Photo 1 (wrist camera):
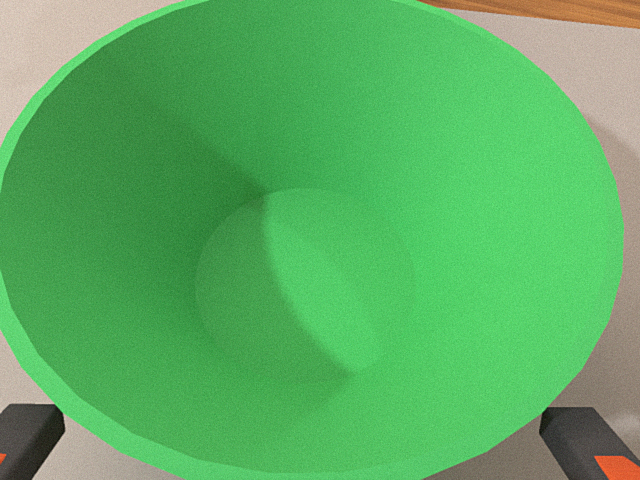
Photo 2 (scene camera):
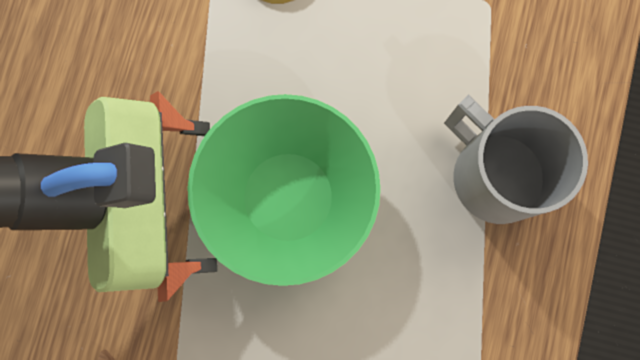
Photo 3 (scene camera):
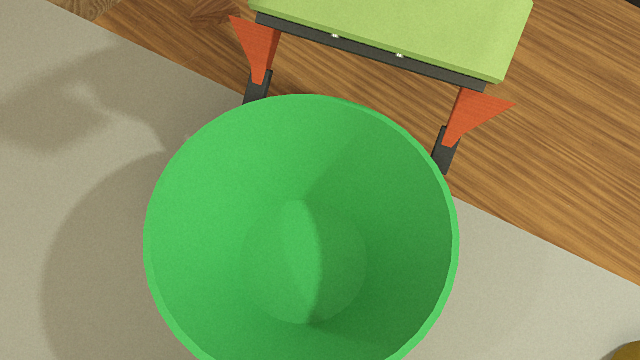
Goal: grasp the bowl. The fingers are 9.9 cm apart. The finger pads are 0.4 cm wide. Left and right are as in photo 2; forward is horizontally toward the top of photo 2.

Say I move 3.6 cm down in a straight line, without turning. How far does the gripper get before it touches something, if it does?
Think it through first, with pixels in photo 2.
Path of the gripper's tip: (211, 196) to (218, 201)
Height above the table: 4.9 cm to 1.3 cm
Nothing is in the way.
Answer: All the way
